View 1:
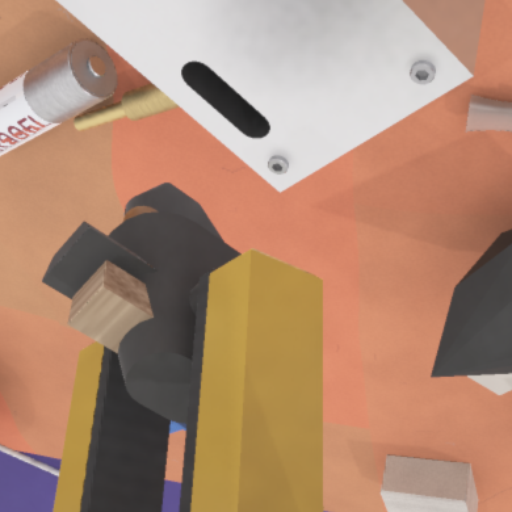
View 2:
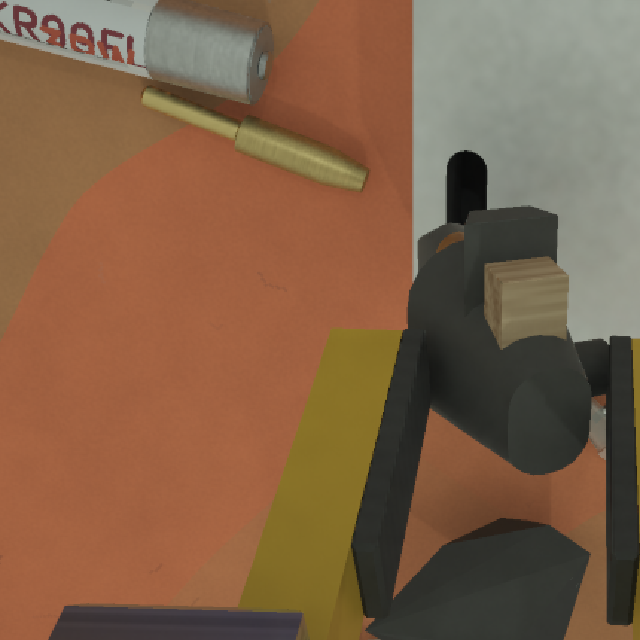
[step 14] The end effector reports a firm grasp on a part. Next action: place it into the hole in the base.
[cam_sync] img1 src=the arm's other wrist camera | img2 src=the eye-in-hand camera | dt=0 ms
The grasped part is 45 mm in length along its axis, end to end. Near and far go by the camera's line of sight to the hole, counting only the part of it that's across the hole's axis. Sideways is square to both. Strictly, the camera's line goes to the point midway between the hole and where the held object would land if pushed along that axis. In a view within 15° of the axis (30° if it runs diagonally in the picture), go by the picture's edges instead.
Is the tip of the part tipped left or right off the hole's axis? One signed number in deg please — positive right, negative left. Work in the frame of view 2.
-24

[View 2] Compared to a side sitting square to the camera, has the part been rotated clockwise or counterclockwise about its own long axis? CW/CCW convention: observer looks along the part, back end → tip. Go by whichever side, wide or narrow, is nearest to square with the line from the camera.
Clockwise

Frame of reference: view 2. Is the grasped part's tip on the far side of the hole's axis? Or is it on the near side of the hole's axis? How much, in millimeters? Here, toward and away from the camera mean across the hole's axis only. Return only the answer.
Far side, 2.0 mm

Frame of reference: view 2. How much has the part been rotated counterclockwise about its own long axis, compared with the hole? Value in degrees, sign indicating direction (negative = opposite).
2

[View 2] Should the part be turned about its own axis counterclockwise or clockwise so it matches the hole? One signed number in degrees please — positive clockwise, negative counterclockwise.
2
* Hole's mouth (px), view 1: (226, 101)
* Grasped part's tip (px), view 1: (180, 198)
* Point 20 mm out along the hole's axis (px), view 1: (191, 176)
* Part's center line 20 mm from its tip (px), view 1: (179, 267)
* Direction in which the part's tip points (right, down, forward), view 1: [-0.04, -0.55, 0.83]
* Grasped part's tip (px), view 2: (426, 262)
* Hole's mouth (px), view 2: (465, 213)
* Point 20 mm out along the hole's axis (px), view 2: (450, 250)
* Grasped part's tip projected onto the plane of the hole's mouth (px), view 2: (447, 218)
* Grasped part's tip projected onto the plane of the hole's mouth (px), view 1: (220, 112)

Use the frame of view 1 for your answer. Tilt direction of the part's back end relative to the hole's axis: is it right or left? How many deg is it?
Right, 12°

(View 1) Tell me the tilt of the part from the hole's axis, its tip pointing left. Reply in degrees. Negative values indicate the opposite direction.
12
